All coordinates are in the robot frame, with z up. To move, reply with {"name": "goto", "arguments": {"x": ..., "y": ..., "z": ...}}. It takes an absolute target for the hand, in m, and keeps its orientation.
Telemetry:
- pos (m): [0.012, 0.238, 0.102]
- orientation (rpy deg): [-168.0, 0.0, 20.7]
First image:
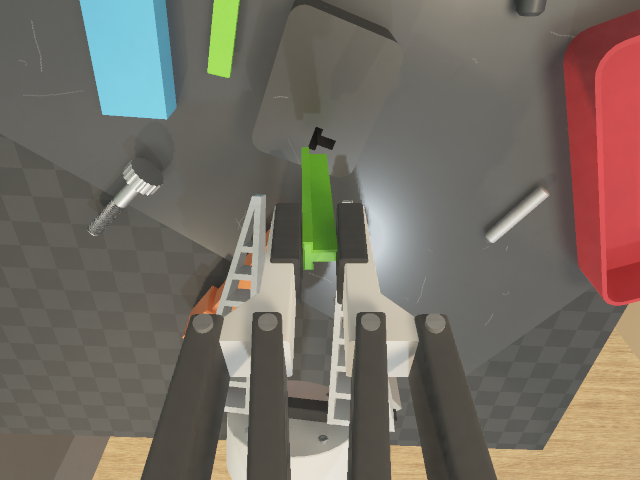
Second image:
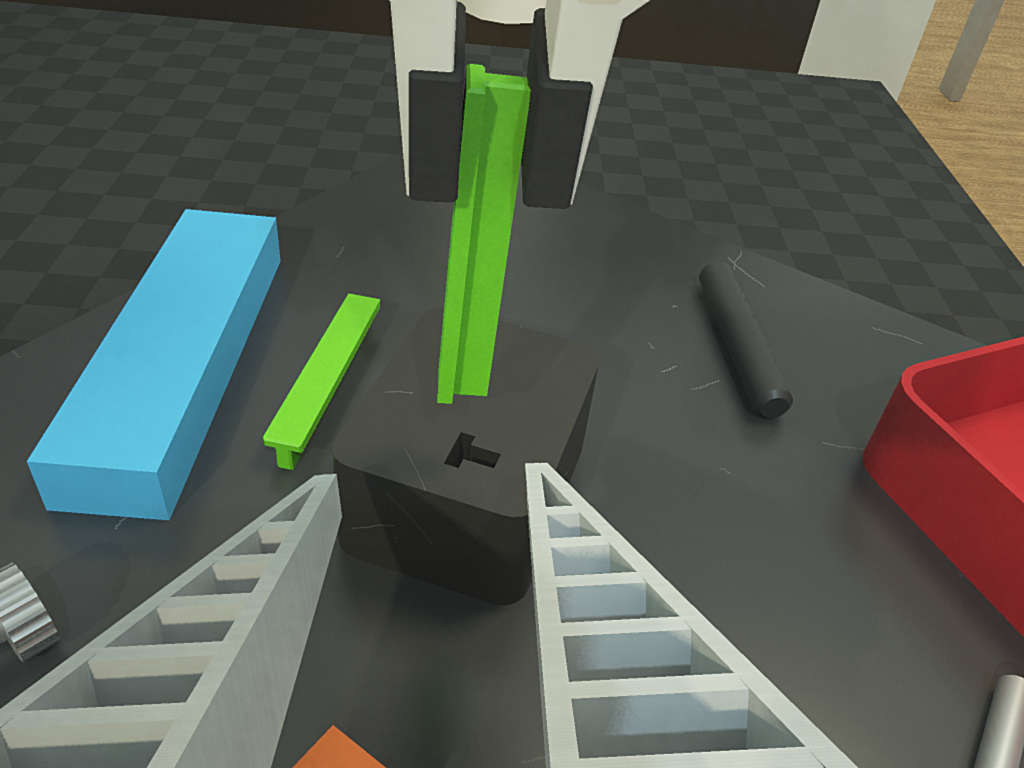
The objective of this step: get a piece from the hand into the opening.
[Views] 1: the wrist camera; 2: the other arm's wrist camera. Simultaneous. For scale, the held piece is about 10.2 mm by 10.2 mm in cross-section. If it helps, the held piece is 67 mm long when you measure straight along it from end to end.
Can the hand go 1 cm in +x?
{"name": "goto", "arguments": {"x": 0.022, "y": 0.238, "z": 0.102}}
